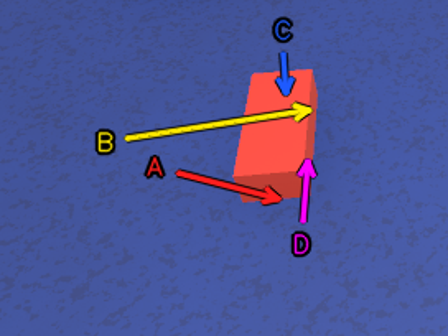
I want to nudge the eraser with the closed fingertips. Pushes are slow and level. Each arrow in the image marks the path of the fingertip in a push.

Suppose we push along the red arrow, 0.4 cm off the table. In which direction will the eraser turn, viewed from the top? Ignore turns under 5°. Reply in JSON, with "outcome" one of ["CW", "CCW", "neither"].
{"outcome": "CCW"}
